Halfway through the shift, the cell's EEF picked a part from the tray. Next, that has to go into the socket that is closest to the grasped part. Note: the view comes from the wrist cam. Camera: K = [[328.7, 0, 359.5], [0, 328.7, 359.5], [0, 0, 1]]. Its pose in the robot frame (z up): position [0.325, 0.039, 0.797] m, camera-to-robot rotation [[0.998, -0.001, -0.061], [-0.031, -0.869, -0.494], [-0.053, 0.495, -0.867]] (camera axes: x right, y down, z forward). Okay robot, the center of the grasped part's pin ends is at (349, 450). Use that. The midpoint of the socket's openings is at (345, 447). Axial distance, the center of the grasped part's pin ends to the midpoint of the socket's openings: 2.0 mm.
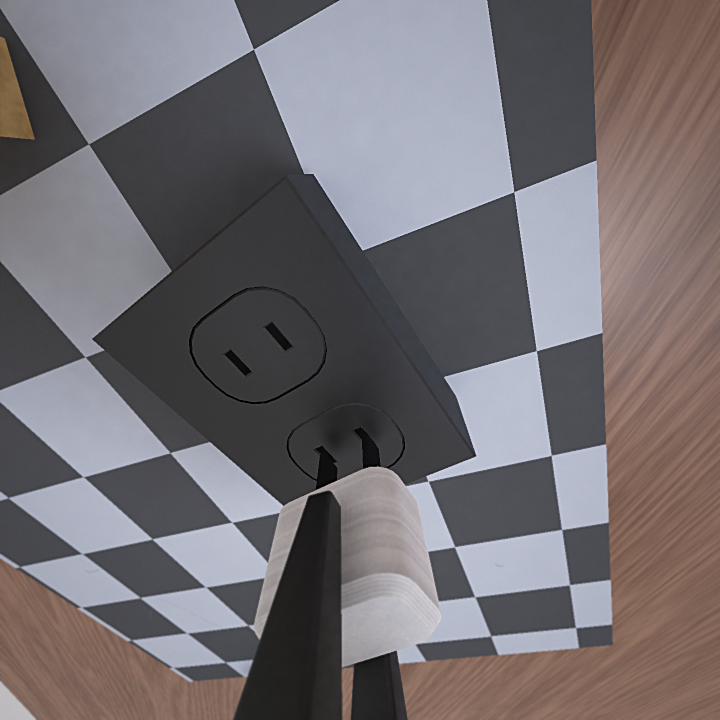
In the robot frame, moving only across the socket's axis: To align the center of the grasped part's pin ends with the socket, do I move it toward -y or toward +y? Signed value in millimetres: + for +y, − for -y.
-0.8
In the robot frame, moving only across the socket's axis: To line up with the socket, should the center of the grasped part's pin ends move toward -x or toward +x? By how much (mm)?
1.4 mm -x
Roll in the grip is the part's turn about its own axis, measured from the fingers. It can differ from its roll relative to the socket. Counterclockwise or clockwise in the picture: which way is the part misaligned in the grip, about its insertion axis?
counterclockwise
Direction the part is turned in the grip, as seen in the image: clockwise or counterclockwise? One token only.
counterclockwise
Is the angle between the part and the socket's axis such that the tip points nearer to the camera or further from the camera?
further
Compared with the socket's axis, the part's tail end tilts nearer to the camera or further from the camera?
nearer
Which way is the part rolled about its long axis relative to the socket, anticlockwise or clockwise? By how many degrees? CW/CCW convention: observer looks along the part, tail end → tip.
3.4° clockwise
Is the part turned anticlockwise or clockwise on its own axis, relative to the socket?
clockwise
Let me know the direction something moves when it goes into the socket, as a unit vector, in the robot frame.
[0.00, 0.00, -1.00]
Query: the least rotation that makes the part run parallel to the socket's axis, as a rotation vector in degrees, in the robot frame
[3, -4, 0]
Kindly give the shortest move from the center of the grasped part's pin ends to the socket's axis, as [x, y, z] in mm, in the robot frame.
[-1.4, -0.8, 0.0]
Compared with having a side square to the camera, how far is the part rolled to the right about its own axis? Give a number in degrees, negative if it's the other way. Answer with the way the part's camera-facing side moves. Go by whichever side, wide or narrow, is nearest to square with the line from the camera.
-31.9
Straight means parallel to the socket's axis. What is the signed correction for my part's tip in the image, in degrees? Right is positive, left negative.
3.8°
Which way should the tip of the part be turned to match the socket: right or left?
Right
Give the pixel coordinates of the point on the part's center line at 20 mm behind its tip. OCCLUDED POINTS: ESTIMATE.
(348, 517)
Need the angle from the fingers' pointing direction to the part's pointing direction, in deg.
1.6
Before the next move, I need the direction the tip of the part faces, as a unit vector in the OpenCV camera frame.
[-0.02, -0.45, 0.89]
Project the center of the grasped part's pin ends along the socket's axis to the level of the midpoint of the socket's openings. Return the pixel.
(349, 445)
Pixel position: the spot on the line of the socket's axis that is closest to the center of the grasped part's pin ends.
(344, 453)
